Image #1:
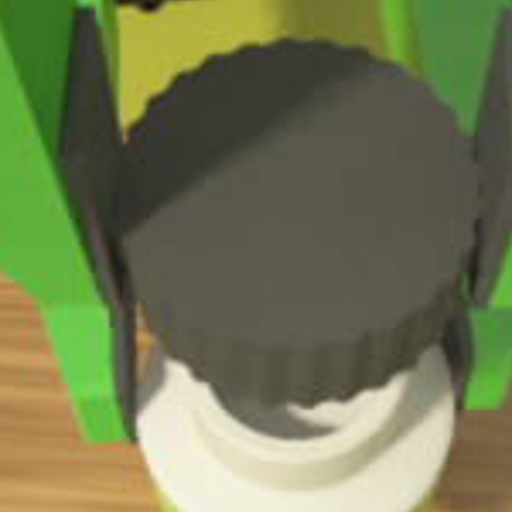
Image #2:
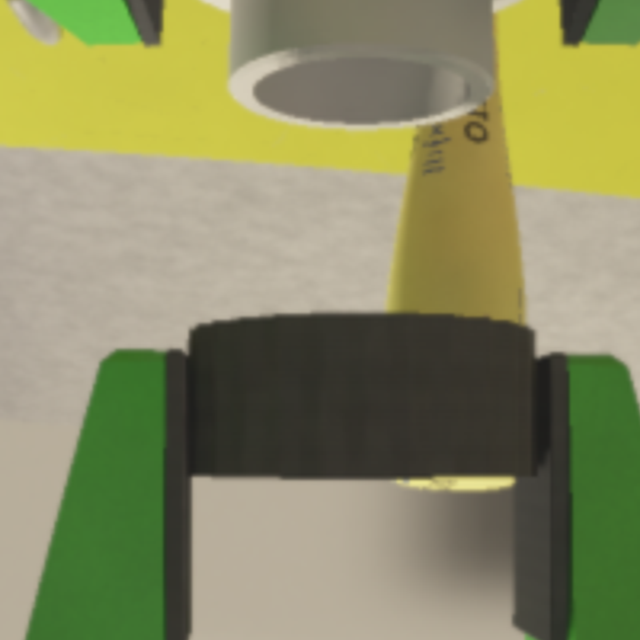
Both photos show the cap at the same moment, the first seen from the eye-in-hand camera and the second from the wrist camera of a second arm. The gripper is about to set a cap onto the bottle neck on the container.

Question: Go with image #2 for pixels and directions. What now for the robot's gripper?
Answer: It's lined up and straight, so slide it straight on.
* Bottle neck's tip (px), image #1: (295, 353)
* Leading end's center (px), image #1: (296, 254)
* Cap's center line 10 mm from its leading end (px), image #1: (296, 203)
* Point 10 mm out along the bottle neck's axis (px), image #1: (295, 316)
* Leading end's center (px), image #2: (361, 333)
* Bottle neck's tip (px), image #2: (361, 93)
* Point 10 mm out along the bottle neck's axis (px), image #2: (361, 189)
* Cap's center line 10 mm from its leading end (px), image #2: (361, 435)
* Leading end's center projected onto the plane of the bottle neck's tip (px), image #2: (361, 93)
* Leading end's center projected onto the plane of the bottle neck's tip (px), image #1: (295, 353)
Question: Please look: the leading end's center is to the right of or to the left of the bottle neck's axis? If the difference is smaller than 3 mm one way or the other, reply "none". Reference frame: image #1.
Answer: none
